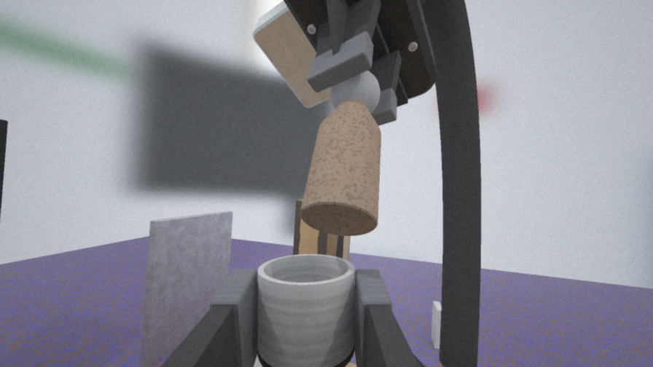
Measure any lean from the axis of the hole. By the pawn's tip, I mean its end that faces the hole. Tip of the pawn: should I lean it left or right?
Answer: Right.
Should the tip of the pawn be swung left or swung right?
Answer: It should be swung right.
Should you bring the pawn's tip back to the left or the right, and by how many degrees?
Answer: The right, 9°
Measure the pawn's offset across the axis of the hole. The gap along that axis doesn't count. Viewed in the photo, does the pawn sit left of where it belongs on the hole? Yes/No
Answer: No
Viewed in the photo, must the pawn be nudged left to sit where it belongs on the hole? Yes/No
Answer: Yes
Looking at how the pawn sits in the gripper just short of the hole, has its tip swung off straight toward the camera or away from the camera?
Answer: Its tip has swung 31° toward the camera.
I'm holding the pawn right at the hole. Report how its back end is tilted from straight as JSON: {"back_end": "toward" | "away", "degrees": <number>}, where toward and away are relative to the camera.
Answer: {"back_end": "away", "degrees": 31}
